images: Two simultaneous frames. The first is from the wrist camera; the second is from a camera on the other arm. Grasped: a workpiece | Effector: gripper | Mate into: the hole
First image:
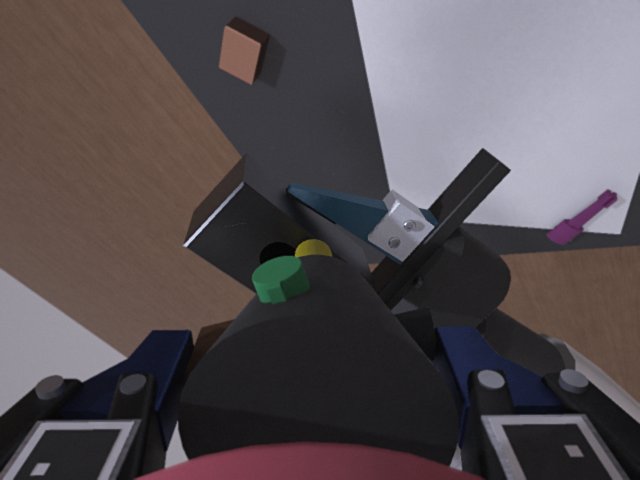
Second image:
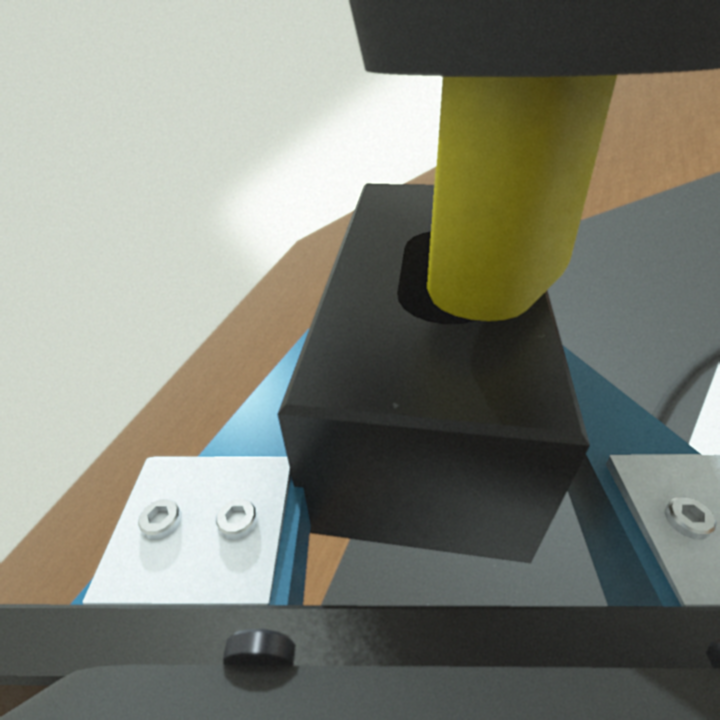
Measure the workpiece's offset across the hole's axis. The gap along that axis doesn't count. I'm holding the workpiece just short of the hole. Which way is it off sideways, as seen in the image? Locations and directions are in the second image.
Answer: Right.

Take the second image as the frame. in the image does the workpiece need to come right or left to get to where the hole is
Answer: left

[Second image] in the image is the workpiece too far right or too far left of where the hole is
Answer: too far right

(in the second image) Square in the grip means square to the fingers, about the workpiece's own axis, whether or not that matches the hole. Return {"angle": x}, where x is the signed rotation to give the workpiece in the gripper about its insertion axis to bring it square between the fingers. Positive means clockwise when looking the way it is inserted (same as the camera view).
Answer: {"angle": 15}

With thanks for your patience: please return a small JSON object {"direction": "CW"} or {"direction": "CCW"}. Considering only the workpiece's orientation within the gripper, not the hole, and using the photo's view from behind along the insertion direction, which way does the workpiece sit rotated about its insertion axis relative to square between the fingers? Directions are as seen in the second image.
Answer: {"direction": "CCW"}

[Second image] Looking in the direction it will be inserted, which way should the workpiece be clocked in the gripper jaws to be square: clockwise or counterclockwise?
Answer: Clockwise

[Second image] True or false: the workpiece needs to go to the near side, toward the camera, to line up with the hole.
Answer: False

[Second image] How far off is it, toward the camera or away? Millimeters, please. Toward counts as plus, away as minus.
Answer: +5 mm

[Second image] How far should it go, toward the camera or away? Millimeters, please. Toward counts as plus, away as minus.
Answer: -5 mm

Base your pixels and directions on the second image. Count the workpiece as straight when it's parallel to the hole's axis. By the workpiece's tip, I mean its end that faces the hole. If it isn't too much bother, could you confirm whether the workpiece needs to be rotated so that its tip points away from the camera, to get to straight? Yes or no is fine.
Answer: Yes

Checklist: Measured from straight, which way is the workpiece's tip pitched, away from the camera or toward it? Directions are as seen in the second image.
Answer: The tip is pitched 7° toward the camera.

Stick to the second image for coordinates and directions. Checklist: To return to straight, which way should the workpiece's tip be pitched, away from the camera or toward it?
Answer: The tip should be pitched 7° away from the camera.

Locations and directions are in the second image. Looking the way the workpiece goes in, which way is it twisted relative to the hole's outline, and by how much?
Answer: Clockwise, 30°

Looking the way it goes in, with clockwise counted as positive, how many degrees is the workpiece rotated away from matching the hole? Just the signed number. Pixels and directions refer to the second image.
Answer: +30
